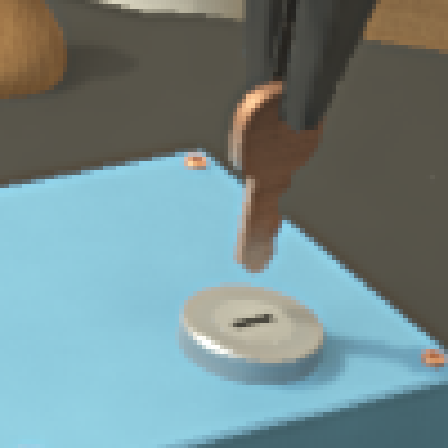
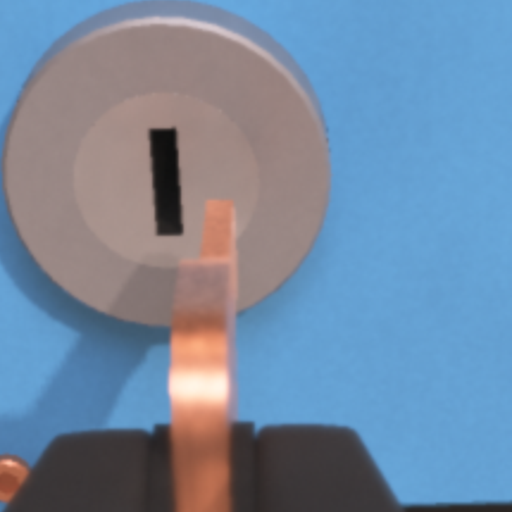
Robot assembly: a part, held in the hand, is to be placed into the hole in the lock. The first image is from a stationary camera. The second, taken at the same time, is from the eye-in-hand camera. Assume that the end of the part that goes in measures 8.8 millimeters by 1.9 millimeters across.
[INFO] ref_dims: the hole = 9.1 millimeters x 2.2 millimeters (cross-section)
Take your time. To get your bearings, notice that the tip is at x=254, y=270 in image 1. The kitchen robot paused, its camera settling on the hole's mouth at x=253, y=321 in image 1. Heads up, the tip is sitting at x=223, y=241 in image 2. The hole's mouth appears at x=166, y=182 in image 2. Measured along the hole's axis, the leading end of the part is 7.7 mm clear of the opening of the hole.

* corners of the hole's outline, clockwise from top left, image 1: x=229, y=322, x=269, y=313, x=276, y=319, x=236, y=328
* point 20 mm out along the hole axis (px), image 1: x=272, y=226
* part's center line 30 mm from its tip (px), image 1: x=277, y=128
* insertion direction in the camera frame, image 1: [-0.17, 0.86, 0.48]
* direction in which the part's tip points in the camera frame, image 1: [-0.14, 0.85, 0.51]
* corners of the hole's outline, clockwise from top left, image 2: x=148, y=128, x=176, y=127, x=183, y=234, x=156, y=235
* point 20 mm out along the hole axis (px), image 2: x=152, y=290
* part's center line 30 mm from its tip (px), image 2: x=208, y=424
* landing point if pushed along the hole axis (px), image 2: x=224, y=203
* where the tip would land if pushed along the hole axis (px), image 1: x=247, y=306
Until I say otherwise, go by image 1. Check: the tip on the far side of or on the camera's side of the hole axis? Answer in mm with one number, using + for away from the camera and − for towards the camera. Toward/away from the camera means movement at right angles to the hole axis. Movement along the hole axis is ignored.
4.7
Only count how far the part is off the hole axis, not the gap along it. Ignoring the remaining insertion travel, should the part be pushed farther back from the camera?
No.
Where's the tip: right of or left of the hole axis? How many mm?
left, 1.6 mm
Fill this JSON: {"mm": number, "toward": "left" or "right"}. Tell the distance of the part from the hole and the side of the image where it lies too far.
{"mm": 1.6, "toward": "left"}
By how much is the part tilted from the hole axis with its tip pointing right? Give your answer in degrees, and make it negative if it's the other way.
1.5
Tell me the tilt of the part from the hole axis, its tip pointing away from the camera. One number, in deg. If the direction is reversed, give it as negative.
2.3
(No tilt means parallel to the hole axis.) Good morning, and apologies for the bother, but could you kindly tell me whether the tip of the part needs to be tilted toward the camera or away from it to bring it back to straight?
Toward
